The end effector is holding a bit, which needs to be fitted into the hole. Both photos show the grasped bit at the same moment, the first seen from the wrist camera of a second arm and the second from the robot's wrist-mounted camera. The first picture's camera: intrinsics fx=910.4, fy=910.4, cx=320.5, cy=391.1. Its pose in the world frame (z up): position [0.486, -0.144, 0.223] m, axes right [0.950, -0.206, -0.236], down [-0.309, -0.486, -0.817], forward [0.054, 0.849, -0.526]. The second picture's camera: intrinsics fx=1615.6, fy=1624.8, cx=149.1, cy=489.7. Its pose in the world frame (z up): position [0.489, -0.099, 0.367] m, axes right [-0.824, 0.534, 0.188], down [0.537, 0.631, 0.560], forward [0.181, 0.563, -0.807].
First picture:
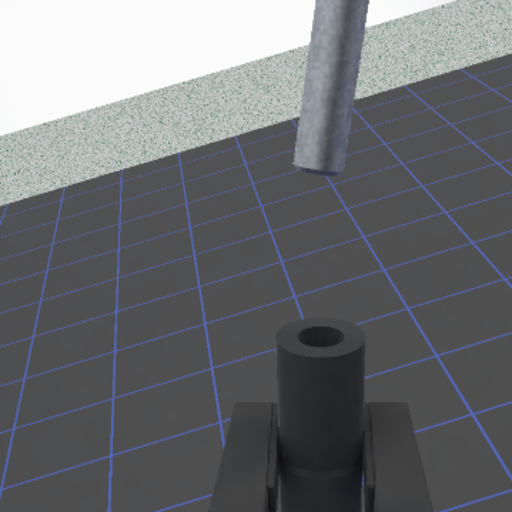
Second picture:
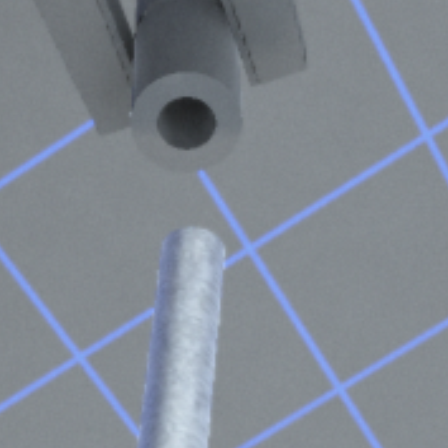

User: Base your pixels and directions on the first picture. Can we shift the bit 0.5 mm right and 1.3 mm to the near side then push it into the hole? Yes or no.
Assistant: No. Tilt the bit's rear end 9 degrees left and 10 degrees to the near side, pivoting on its leading end. Then make that move, and push it straight in.
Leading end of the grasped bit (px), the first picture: (317, 172)
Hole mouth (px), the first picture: (320, 336)
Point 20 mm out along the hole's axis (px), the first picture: (320, 234)
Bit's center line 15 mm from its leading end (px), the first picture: (330, 81)
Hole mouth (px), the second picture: (186, 123)
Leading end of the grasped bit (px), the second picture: (193, 245)
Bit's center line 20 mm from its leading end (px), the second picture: (181, 358)
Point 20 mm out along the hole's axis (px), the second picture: (186, 195)
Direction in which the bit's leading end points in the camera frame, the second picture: [0.09, -0.81, 0.57]
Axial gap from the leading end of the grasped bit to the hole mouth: 30.7 mm
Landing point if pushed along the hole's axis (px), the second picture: (192, 130)
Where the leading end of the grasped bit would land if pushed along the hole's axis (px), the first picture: (318, 333)
